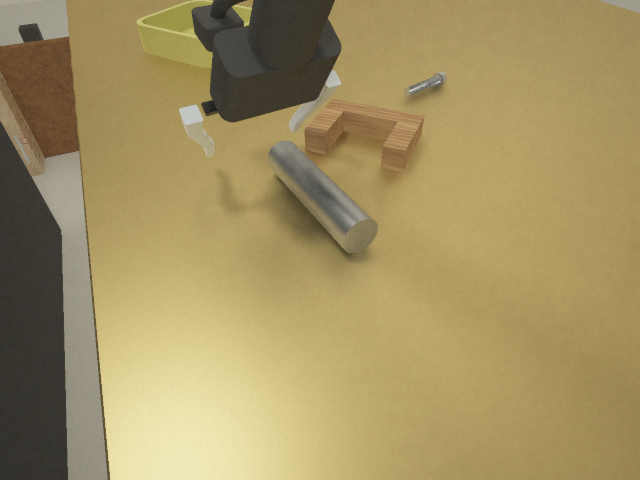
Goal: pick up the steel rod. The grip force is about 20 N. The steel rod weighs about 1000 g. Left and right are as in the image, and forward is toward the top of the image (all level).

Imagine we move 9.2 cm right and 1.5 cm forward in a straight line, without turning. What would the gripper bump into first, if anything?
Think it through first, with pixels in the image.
Path of the gripper's tip: (252, 139) to (339, 131)
Height above the table: 2.2 cm to 2.2 cm
After 0.9 cm, a finger hits the U-shaped block at (308, 126).
Answer: The U-shaped block
